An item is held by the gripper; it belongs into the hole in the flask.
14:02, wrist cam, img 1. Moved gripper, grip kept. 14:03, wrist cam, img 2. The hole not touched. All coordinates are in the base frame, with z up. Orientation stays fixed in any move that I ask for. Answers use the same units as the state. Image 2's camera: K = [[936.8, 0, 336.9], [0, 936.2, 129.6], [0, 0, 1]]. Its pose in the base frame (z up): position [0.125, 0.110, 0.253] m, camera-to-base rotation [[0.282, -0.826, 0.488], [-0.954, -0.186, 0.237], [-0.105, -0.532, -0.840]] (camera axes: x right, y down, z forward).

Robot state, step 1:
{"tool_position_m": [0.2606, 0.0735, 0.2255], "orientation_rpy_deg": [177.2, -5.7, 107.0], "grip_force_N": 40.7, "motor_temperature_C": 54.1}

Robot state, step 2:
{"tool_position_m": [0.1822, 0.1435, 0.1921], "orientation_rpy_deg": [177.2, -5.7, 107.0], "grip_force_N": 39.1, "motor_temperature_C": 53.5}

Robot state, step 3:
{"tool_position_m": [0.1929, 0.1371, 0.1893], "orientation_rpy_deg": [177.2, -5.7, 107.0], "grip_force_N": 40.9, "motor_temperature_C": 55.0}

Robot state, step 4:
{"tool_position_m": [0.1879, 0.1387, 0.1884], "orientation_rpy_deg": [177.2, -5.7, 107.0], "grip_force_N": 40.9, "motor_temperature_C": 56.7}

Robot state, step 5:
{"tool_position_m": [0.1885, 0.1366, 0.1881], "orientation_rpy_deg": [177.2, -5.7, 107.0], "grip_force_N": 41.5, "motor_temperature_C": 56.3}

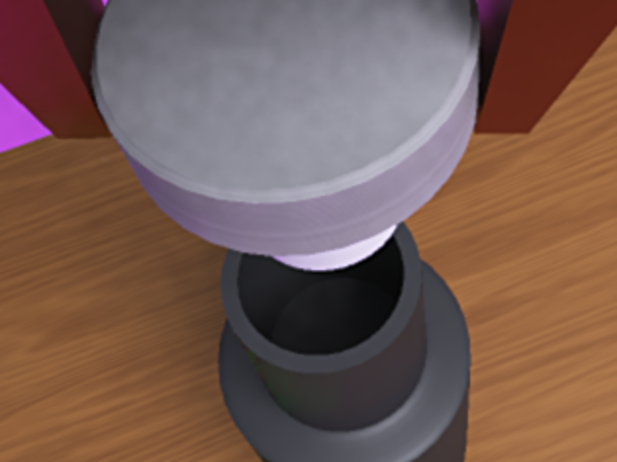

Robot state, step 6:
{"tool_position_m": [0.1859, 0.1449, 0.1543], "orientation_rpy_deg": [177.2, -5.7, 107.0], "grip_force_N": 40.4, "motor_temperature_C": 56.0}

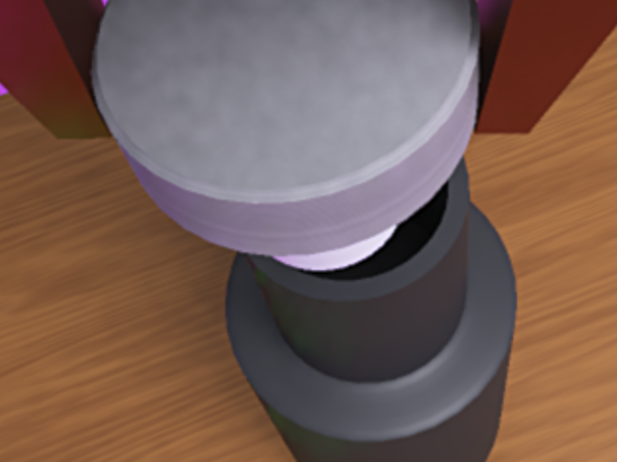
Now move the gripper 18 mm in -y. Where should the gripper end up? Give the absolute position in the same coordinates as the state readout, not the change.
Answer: [0.1859, 0.1269, 0.1543]
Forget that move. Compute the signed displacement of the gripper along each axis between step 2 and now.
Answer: [0.0037, 0.0014, -0.0378]
